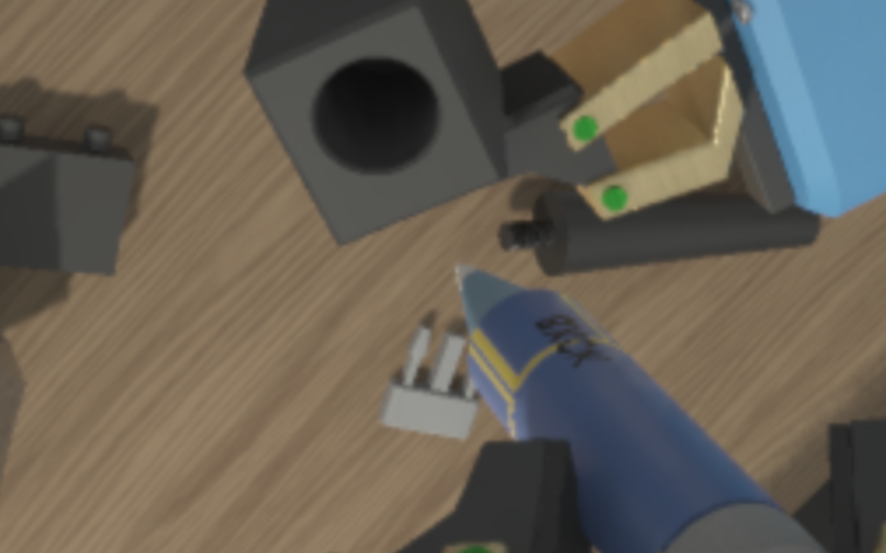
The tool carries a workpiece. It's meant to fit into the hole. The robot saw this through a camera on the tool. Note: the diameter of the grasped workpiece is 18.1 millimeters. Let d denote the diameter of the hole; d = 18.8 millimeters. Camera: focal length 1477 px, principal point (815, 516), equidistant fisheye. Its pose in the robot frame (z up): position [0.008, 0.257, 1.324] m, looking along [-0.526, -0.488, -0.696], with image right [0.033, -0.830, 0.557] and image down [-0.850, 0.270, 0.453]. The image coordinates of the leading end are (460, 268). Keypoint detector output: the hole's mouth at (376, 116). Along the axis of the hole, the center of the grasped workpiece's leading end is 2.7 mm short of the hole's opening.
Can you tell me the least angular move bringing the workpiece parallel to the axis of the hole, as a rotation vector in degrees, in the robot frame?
[-16, -10, 1]

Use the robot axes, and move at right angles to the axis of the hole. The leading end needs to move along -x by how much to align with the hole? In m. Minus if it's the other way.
-0.0258

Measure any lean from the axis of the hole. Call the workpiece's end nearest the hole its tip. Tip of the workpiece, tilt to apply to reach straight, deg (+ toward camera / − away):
12°

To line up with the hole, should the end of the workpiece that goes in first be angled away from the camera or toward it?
toward

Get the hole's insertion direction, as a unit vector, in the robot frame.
[0.15, -0.36, -0.92]

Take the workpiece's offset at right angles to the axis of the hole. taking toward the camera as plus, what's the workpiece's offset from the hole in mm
-24.8 mm

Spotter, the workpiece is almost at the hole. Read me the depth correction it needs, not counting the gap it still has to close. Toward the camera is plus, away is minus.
+24.8 mm

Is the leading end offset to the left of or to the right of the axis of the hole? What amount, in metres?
right, 0.0139 m

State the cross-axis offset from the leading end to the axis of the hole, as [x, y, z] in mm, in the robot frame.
[25.8, 11.8, -0.3]

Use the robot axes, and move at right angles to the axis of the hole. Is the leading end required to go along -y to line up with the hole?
no

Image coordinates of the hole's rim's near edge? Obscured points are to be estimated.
(378, 58)

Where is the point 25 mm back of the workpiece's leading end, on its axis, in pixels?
(508, 324)

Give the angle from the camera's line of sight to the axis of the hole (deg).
25°

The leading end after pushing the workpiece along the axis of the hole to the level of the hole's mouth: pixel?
(460, 259)

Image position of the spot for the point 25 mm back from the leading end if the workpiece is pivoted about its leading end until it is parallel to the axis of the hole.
(463, 357)
